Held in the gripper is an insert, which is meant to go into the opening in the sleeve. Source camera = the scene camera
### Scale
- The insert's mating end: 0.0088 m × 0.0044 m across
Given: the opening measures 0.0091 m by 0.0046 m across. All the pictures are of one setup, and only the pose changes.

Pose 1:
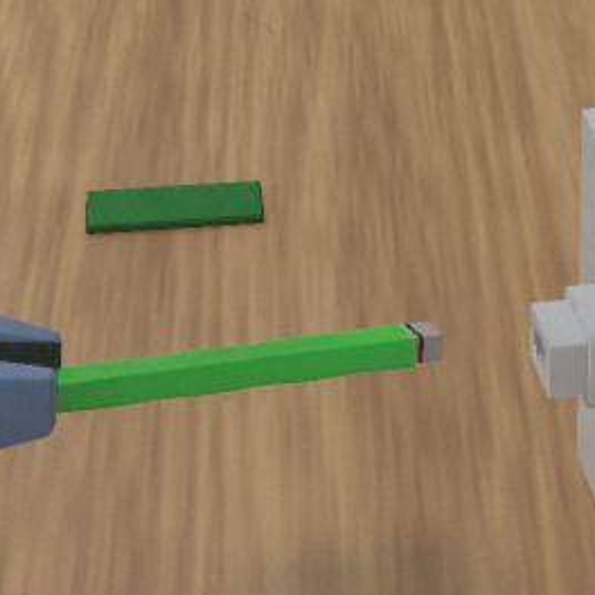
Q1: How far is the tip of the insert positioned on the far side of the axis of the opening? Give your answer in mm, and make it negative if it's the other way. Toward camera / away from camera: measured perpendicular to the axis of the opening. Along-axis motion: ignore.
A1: 1.3
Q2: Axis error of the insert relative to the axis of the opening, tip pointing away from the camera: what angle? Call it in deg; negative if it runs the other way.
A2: 6
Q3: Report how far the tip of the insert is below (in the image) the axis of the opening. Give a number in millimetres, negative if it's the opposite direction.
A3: -3.1
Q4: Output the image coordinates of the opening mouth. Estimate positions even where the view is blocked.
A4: (539, 350)
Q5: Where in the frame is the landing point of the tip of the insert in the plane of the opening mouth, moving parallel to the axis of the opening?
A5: (536, 331)

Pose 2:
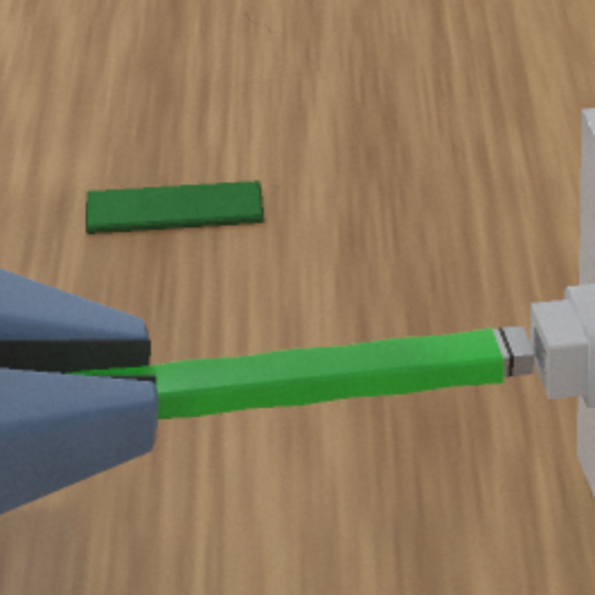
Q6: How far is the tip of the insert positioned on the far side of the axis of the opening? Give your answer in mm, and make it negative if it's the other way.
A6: 0.0
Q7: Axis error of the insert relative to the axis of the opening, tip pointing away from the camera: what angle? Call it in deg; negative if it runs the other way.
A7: 0
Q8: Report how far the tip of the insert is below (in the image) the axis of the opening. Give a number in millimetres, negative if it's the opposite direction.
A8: 0.0
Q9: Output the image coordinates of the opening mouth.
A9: (539, 350)
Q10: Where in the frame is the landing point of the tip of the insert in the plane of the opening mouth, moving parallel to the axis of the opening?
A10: (539, 350)

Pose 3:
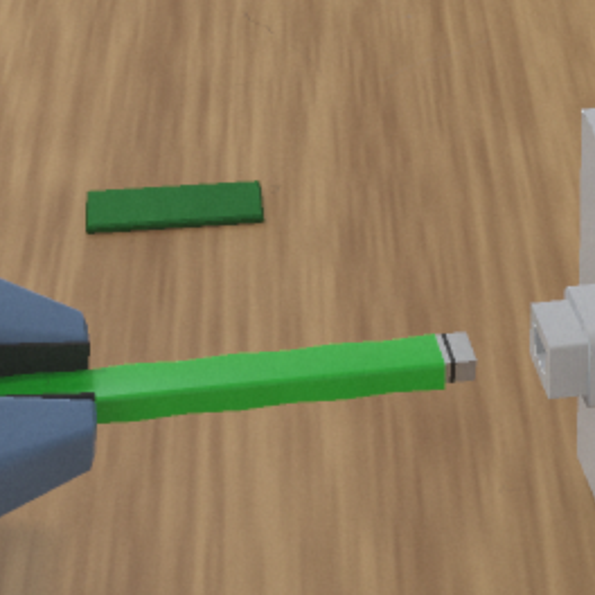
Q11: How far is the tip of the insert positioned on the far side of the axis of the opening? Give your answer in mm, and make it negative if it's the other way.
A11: 0.1
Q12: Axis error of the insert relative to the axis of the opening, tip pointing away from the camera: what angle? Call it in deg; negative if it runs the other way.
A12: 0
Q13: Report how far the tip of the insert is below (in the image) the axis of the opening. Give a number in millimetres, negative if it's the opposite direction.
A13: 0.0
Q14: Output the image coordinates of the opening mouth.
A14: (539, 350)
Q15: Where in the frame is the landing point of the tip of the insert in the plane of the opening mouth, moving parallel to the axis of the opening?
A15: (539, 350)

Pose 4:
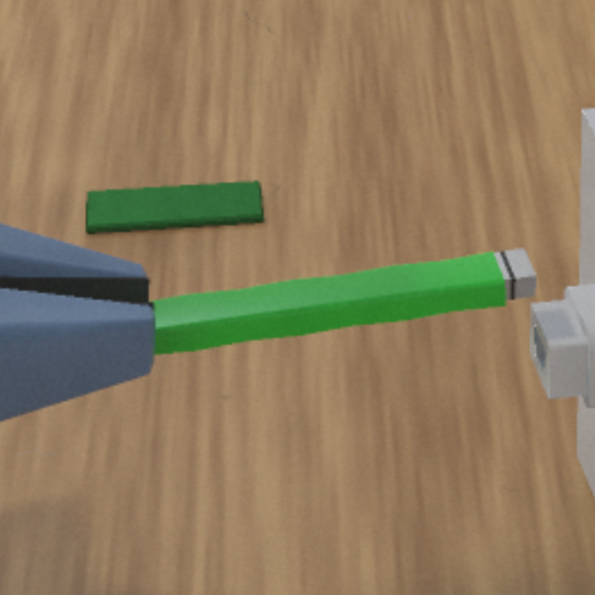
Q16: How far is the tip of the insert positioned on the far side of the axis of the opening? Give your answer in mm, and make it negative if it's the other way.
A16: -6.2
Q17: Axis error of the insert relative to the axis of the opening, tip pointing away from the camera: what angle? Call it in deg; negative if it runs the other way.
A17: -2
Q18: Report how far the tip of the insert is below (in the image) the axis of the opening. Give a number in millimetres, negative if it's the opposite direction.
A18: -11.8
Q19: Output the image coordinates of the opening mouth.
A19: (539, 350)
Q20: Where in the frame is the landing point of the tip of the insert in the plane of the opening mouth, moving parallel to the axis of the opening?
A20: (539, 273)

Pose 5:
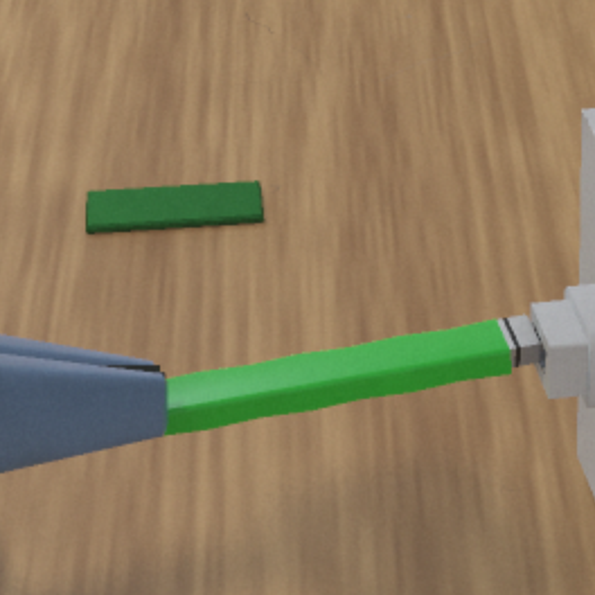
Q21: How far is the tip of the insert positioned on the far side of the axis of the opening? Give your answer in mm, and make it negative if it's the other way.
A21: 1.3
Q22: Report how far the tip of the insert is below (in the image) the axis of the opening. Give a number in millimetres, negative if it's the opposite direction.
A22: -1.7
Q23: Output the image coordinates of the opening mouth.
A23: (539, 350)
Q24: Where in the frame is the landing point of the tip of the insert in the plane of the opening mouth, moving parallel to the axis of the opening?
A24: (537, 340)
